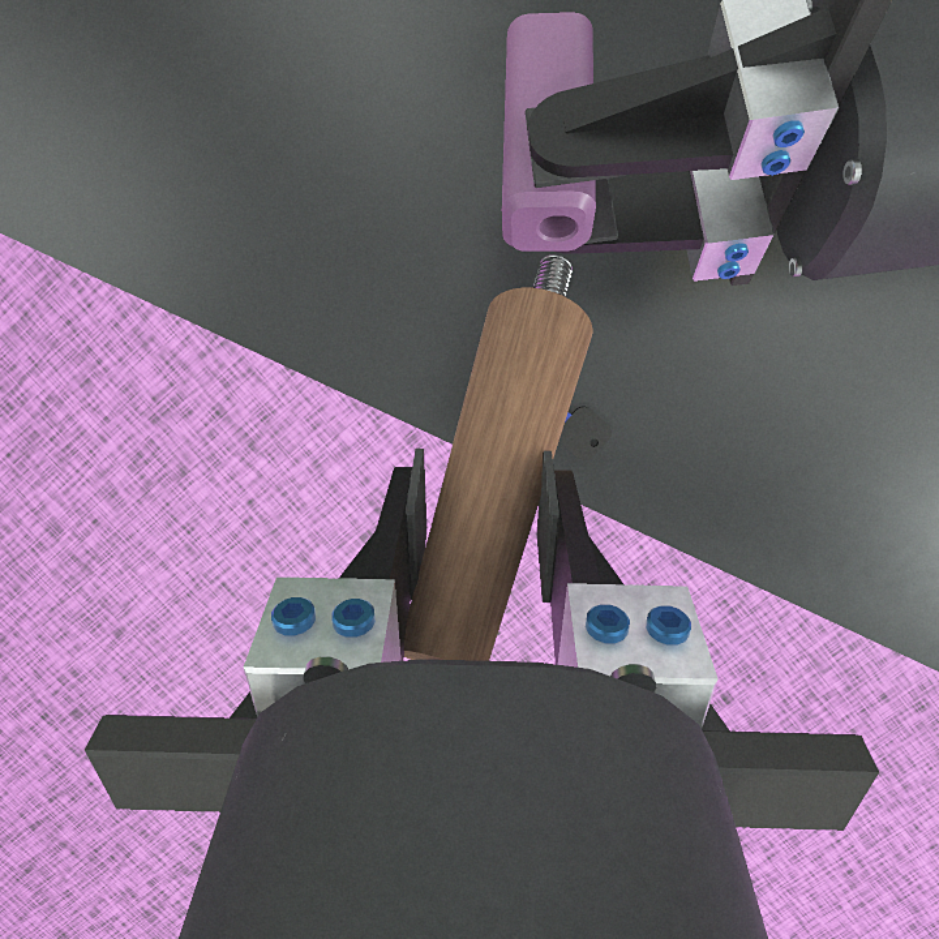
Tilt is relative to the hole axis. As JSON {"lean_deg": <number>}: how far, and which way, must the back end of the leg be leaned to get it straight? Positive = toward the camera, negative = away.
{"lean_deg": -8.2}
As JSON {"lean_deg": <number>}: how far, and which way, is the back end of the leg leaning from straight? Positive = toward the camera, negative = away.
{"lean_deg": 8.2}
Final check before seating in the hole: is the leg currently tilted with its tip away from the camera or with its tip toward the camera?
It is tilted with its tip 8.2° away from the camera.
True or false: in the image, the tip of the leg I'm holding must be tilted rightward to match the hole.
False
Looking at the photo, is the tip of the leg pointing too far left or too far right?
It's pointing too far right.
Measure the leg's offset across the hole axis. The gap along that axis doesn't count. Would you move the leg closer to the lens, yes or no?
Yes
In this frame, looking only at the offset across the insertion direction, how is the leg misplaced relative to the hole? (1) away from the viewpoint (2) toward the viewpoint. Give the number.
1
